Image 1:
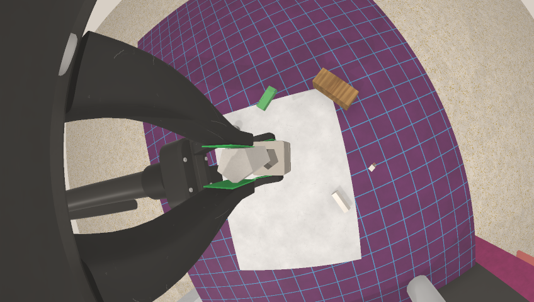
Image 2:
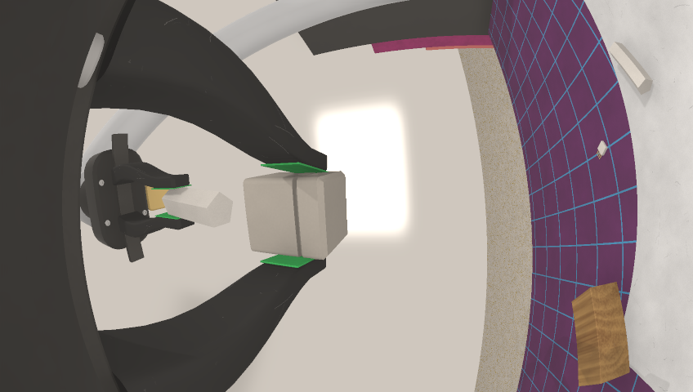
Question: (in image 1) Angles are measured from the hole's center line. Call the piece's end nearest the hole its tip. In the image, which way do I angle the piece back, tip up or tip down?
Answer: Tip down
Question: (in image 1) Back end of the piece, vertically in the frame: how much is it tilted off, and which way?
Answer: 4°, down
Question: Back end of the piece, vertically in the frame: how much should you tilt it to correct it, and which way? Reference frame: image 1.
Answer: 4°, up
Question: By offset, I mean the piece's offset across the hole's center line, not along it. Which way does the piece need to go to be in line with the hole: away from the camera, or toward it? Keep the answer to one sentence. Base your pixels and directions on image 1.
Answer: It needs to go away from the camera.
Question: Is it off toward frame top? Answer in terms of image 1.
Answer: Yes
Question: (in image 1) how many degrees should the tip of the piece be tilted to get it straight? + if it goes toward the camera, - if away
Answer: +6°
